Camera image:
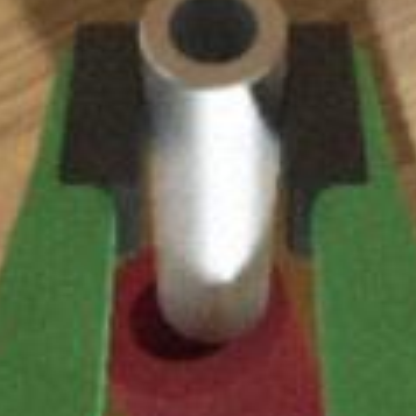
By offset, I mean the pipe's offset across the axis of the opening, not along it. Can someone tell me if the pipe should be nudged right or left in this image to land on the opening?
It should be nudged left.

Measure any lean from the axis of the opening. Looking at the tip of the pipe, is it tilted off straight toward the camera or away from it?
Away

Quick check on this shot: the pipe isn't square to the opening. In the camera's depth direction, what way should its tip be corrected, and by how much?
Toward the camera, 16°

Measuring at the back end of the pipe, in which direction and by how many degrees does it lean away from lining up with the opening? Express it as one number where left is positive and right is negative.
-8°

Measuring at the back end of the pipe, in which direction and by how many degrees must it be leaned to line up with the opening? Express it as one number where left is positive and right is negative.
+8°
